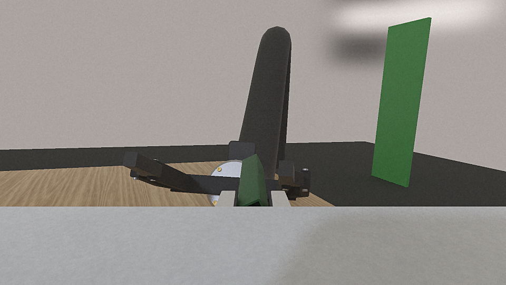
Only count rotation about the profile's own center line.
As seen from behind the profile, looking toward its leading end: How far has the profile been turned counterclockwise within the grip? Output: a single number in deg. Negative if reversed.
25

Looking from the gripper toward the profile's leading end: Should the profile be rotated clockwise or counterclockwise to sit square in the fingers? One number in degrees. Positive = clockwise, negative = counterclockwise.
25
